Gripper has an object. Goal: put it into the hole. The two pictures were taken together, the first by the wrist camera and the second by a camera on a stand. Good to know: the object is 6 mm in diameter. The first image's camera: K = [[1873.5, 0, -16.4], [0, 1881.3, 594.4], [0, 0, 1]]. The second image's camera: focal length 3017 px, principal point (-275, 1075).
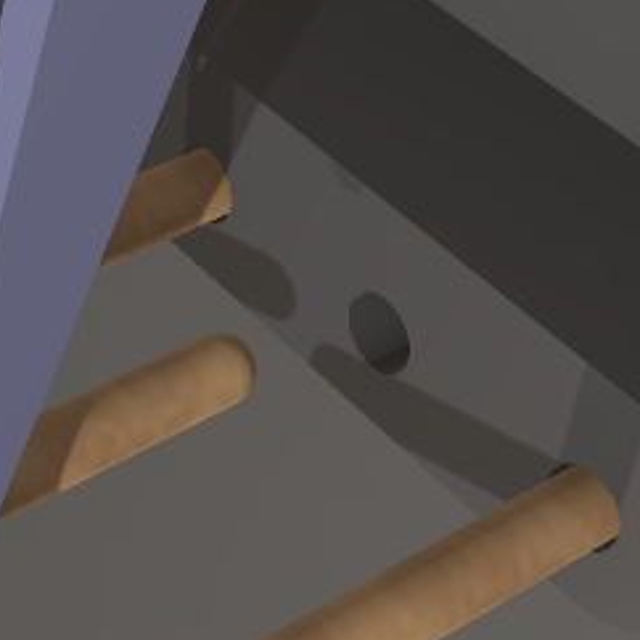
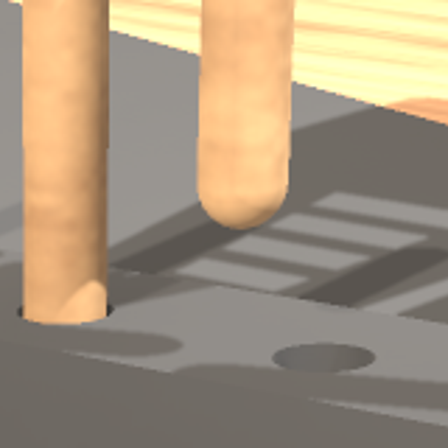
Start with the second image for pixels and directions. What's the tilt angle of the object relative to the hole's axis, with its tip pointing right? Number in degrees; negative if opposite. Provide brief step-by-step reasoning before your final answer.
Tip at (241, 226)
10 mm back along its center line: (245, 73)
If it were straight, that would be at (245, 73)
The difference has a component of 0.0 px right
At about 15.46 px/mm, that's 0.0 / 15.46 = 0.0 mm
Its back end leans asin(0.0 / 10) = 0° that way
Answer: 0
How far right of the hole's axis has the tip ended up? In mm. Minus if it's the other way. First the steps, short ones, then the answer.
Tip at (241, 226), hole at (323, 357)
Gap along the axis ≈ 8.6 mm
Pushed straight in, it lands at (237, 353)
Its miss has a component of 86.4 px left
Scale that way ≈ 14.88 px/mm
Offset = 86.4 / 14.88 = 5.8 mm
Answer: -5.8
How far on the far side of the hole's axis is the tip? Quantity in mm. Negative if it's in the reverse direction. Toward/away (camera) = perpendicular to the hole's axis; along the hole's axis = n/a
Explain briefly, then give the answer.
The second image: tip at (241, 226), hole at (323, 357)
The first image: tip at (246, 356), hole at (378, 333)
Let g be the gap along the axis, d the offset away from the second image's camera, and s the offset to the right in the second image
s ≈ -5.8 mm
In the second image it looks 8.6 mm out along the axis: 0.96 g + 0.27 d = 8.6
In the first image it looks -3.0 mm across the axis (down is positive): -0.94 d + 0.33 s = -3.0
Solving: g = 8.6 mm, d = 1.2 mm
Answer: 1.2
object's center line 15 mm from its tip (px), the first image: (94, 431)
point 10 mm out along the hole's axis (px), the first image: (280, 382)
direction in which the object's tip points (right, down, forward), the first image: [0.83, -0.43, 0.36]
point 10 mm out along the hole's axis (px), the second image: (330, 208)
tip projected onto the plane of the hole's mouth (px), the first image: (329, 316)
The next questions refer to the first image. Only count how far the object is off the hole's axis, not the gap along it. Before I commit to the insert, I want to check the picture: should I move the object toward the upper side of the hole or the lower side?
Move it toward the lower side in the picture.
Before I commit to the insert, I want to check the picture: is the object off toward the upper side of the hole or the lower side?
It's off toward the upper side in the picture.
